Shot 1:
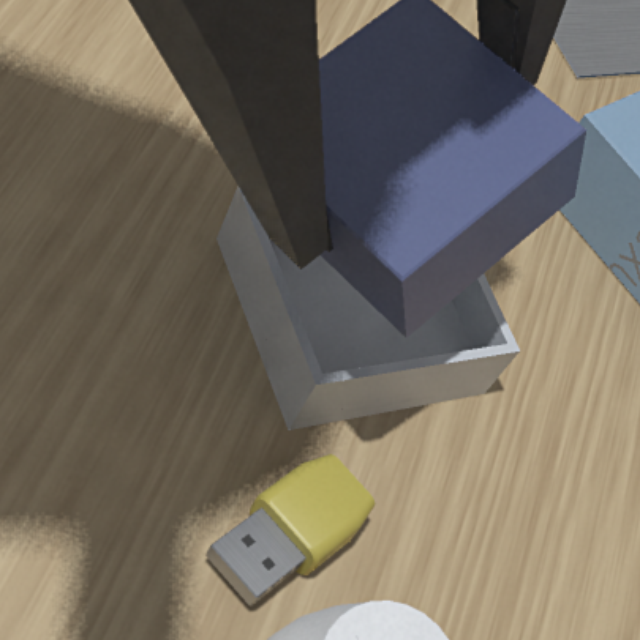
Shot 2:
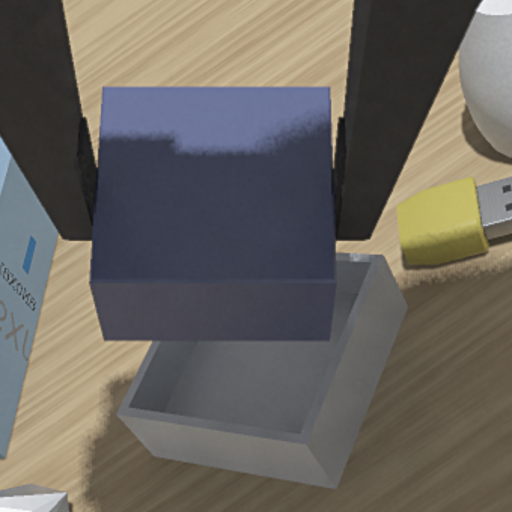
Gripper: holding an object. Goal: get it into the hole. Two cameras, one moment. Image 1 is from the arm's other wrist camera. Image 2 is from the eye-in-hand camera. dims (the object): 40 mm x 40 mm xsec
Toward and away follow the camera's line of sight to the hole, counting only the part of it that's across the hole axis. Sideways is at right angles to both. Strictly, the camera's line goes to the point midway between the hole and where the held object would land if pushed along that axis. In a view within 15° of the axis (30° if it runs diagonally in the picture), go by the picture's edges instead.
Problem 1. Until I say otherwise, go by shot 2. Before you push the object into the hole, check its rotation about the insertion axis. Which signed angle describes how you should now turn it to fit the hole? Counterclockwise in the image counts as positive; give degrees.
-21°

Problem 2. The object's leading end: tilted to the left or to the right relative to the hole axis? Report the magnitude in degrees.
15° left

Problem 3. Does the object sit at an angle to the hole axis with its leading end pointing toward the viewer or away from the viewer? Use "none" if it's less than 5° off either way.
Away

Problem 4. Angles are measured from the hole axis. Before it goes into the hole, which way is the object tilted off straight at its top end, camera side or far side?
Camera side

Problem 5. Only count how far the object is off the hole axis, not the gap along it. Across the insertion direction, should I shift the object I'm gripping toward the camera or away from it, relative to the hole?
I should shift it away from the camera.

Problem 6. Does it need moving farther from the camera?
Yes.

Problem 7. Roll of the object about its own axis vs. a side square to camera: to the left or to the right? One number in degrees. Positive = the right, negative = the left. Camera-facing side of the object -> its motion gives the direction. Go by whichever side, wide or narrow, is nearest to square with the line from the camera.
-3

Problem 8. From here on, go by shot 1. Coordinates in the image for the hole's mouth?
(381, 269)

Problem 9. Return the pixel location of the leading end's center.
(413, 194)

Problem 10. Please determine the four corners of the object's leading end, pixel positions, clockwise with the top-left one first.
(255, 190), (419, 66), (571, 198), (406, 336)

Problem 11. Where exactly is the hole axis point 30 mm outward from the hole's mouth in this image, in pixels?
(440, 172)

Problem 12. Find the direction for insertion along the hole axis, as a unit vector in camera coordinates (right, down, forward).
[-0.39, 0.50, 0.78]

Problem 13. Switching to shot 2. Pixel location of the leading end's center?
(218, 246)

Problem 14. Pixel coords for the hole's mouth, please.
(248, 335)

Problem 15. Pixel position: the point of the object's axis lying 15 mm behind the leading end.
(215, 198)

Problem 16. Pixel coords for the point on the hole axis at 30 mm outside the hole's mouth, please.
(185, 240)

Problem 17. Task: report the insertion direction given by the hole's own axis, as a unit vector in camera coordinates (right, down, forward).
[0.38, 0.51, 0.77]

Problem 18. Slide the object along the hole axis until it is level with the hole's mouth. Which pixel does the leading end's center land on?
(271, 330)

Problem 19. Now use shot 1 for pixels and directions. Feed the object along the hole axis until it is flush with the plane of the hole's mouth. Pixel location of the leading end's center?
(362, 279)

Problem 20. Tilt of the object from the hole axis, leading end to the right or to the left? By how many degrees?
17° right

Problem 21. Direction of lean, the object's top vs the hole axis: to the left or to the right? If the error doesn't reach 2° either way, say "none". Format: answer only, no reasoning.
Left
